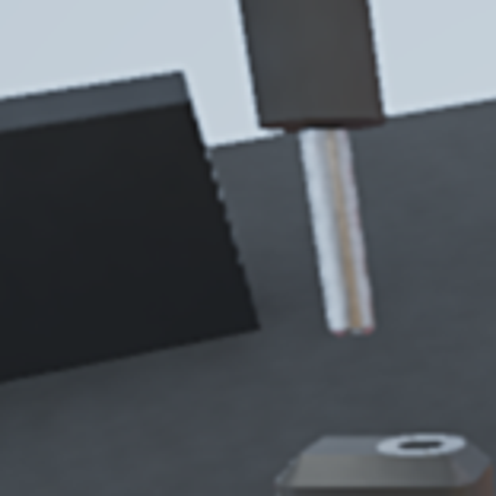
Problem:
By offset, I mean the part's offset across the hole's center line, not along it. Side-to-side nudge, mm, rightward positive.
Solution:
5.0 mm
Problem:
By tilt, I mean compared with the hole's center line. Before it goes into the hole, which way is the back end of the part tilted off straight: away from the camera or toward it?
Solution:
The back end is tilted 7° away from the camera.
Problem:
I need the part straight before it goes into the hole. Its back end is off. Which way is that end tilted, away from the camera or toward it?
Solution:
Away from the camera.
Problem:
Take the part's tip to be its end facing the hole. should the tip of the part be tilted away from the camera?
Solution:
yes
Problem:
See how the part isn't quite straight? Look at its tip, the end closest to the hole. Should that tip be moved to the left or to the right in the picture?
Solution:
Left
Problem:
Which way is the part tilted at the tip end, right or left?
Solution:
Right
